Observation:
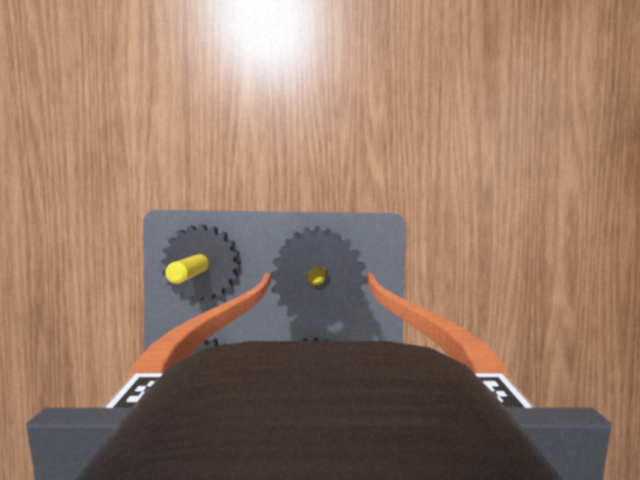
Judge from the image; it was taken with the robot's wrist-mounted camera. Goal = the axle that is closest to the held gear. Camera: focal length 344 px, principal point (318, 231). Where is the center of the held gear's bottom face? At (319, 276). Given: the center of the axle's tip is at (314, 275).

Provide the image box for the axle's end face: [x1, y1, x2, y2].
[307, 268, 322, 282]
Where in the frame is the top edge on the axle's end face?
(314, 268)
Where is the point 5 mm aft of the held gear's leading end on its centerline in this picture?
(318, 277)
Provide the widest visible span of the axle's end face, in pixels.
15 px
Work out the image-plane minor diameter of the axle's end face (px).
14 px
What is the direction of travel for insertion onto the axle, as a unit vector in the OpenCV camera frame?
[0.00, -0.05, 1.00]
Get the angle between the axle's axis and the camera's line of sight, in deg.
10 degrees
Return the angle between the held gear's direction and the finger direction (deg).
10 degrees
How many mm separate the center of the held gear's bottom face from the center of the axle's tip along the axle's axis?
Hard to tell from nearly end-on: about 0 to 15 mm. A look from the side would settle it.
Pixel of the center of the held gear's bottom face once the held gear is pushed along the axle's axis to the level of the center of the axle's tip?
(319, 276)
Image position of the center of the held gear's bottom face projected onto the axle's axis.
(314, 275)
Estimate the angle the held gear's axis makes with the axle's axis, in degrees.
3 degrees
